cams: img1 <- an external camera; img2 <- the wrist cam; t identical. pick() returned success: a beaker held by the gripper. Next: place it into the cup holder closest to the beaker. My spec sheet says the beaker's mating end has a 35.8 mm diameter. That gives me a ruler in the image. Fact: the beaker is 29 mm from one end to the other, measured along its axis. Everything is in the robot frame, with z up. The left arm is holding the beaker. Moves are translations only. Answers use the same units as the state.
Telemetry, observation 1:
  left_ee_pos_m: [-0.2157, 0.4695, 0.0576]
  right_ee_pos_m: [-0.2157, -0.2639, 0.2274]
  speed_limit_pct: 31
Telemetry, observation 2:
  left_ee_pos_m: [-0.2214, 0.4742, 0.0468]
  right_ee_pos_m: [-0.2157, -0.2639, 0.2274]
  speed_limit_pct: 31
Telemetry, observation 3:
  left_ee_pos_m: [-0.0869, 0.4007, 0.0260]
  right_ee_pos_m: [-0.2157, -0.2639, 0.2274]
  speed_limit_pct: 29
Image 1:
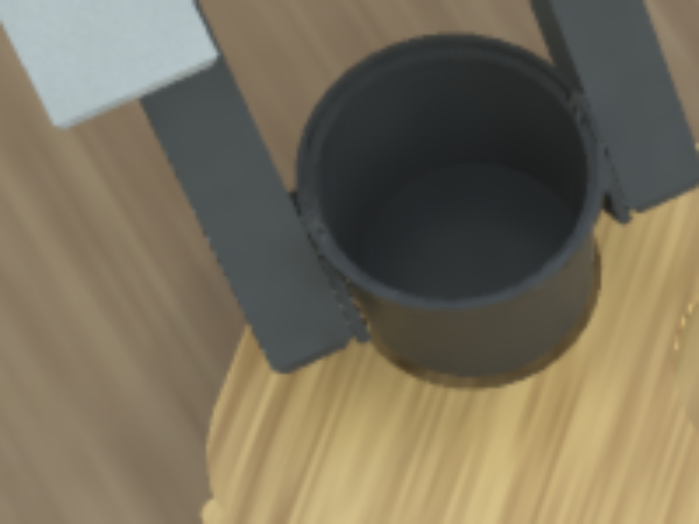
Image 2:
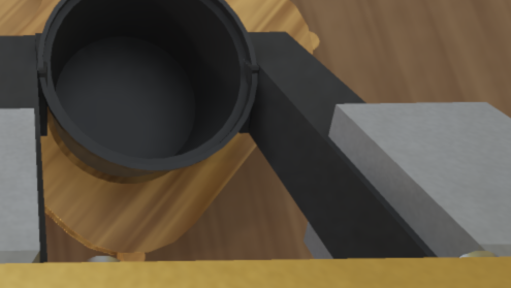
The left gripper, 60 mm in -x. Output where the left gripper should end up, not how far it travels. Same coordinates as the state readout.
[-0.1469, 0.4007, 0.0260]
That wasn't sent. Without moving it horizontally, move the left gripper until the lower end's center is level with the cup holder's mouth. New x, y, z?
[-0.0869, 0.4007, 0.0242]
